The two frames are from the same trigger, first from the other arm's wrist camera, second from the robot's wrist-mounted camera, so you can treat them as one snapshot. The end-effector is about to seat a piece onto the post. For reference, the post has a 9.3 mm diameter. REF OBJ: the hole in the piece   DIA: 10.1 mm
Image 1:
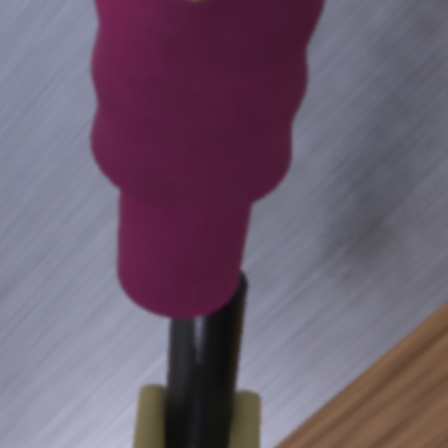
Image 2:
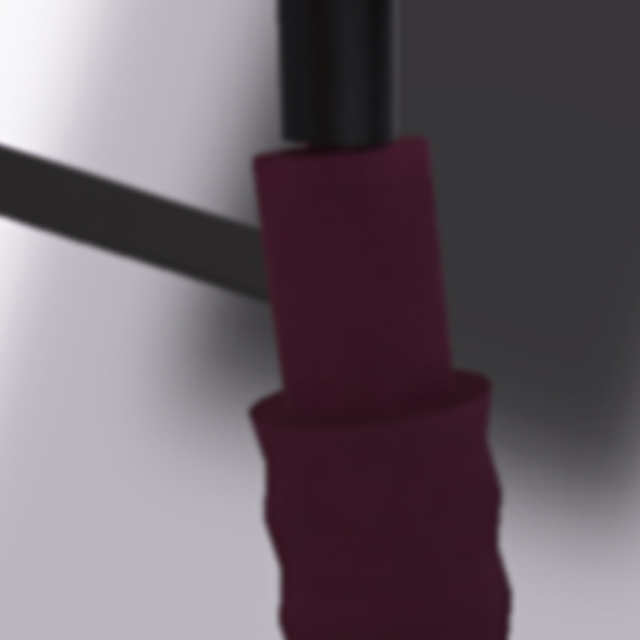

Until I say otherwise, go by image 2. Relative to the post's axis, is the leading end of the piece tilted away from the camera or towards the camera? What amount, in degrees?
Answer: 3 degrees away
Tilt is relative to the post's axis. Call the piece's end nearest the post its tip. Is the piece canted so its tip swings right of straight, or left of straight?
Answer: Left
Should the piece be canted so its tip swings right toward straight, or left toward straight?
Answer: Right
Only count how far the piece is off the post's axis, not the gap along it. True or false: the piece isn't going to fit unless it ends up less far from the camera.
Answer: True
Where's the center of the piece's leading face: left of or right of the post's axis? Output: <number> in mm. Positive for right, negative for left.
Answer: 0.1
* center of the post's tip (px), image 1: (209, 282)
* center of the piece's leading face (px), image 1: (178, 271)
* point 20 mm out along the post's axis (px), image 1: (220, 148)
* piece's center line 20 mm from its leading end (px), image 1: (191, 149)
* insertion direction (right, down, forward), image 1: [-0.06, 0.77, 0.64]
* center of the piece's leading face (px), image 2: (339, 145)
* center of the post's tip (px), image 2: (338, 138)
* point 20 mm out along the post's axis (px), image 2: (341, 379)
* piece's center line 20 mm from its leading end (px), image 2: (368, 380)
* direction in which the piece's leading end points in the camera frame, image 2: [-0.10, -0.96, -0.25]
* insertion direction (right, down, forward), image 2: [0.01, -0.95, -0.30]
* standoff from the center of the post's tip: 1.0 mm
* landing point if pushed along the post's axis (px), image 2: (339, 133)
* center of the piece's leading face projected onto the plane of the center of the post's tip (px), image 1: (177, 277)
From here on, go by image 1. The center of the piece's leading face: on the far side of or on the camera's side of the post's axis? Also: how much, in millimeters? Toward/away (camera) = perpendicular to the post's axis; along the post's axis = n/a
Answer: 0.6 mm to the far side
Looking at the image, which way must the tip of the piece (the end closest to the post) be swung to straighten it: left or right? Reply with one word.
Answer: right
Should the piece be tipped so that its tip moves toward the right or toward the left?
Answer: Its tip should move toward the right.
